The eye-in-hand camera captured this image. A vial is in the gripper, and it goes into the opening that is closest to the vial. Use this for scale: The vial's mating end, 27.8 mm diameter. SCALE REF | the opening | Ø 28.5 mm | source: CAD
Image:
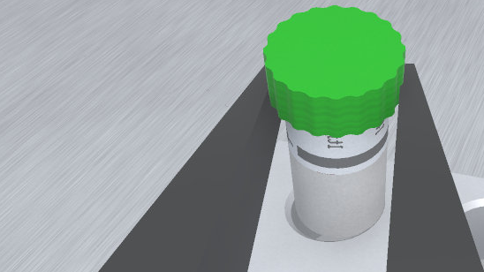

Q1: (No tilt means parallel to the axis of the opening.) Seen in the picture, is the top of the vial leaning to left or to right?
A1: right

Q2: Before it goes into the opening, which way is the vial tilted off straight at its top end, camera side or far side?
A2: Camera side

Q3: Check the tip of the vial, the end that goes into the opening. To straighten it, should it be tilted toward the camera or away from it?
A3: Toward the camera

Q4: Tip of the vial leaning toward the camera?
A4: No

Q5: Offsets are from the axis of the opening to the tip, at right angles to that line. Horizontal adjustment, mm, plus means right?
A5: -1.7 mm

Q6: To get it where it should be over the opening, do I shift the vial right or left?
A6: left

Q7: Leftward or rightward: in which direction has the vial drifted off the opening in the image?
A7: Rightward

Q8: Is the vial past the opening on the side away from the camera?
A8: No

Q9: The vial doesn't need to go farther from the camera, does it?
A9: Yes, it does.
